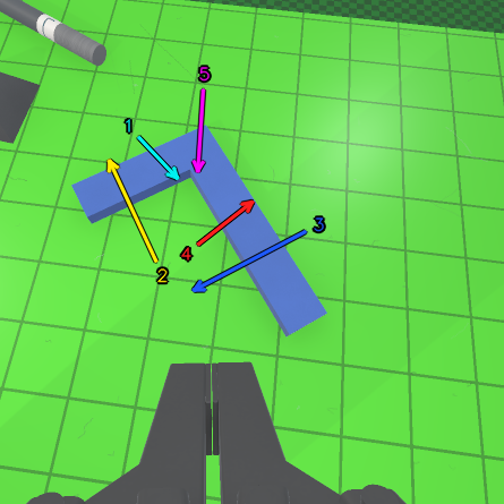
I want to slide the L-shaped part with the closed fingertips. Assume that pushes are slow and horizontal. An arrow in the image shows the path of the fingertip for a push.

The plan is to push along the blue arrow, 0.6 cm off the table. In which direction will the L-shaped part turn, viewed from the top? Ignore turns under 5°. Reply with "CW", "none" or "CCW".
CW
